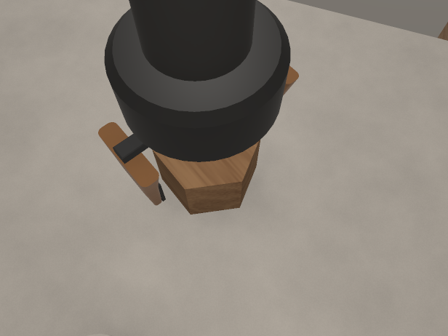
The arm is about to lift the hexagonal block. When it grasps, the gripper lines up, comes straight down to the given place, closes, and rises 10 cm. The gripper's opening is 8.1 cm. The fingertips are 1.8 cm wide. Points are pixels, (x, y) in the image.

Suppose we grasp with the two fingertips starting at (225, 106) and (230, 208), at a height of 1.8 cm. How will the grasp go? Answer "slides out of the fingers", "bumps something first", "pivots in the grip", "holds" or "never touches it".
holds
